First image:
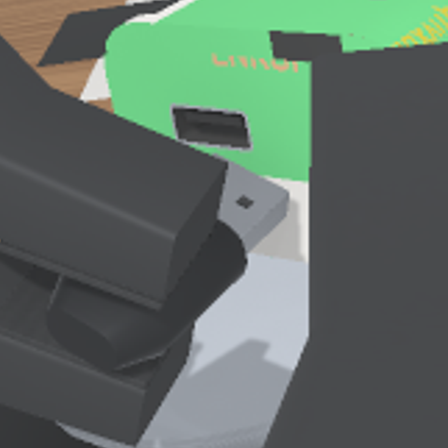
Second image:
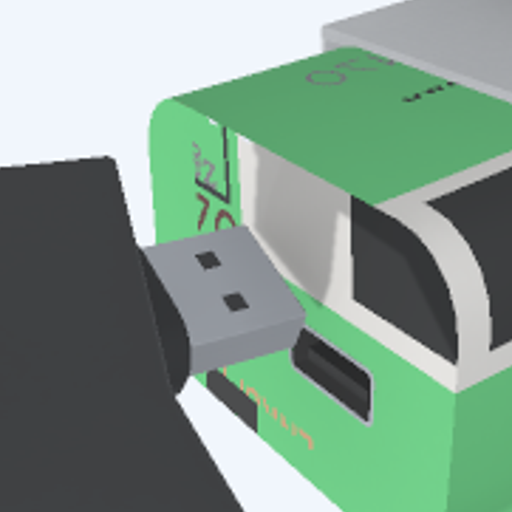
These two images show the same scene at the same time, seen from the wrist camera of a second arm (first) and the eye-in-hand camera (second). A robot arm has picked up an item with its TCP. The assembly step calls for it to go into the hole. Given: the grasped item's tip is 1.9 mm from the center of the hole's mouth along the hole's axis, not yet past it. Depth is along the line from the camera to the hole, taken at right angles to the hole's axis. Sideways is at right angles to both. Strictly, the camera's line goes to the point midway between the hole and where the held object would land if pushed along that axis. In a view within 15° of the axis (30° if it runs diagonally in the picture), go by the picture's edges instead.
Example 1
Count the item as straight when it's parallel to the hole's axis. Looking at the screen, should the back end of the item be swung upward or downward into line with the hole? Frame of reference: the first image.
upward

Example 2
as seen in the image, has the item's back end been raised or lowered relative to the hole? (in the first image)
it's been lowered.

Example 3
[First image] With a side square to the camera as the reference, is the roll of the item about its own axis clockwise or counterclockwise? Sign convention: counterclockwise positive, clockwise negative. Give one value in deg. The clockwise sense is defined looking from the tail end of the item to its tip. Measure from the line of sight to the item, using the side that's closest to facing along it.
30

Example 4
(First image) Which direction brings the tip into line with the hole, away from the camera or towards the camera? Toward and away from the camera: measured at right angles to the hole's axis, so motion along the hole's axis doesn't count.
away

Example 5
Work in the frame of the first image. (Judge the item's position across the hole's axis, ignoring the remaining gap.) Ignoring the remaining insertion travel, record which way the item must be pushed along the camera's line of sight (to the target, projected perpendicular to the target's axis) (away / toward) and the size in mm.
Away, 2 mm

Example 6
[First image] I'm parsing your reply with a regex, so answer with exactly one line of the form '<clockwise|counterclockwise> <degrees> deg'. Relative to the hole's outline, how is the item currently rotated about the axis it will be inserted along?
clockwise 22 deg

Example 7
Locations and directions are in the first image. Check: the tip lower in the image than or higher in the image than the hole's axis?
lower
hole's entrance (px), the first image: [210, 127]
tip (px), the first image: [251, 183]
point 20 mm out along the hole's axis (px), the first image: [112, 193]
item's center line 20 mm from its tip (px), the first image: [158, 268]
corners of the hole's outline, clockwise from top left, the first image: [171, 106], [244, 114], [251, 149], [178, 140]
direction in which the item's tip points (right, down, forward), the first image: [0.55, -0.41, 0.73]
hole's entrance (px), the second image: [329, 369]
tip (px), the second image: [270, 284]
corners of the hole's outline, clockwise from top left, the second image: [291, 317], [371, 375], [369, 424], [292, 364]
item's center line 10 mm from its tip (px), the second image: [172, 309]
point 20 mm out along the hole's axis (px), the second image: [126, 446]
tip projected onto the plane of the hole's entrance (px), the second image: [288, 277]
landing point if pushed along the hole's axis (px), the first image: [259, 177]
